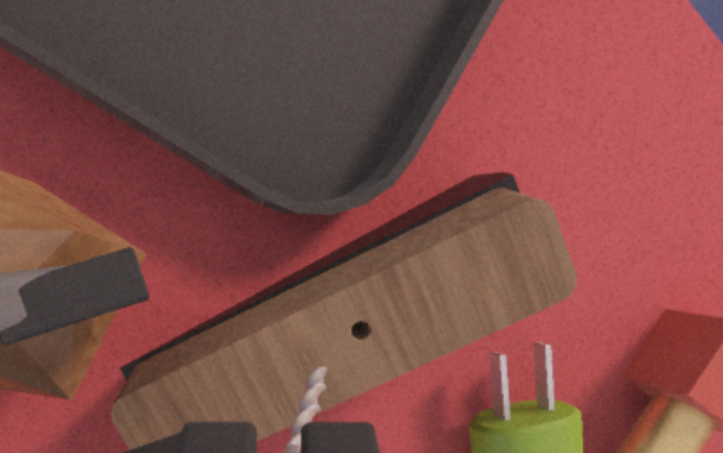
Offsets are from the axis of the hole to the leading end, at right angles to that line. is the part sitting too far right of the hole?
no
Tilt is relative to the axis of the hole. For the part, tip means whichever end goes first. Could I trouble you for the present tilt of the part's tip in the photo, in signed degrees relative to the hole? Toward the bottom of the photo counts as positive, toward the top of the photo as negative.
-4.8°
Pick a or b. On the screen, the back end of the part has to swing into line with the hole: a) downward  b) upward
b
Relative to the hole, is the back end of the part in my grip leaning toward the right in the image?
No
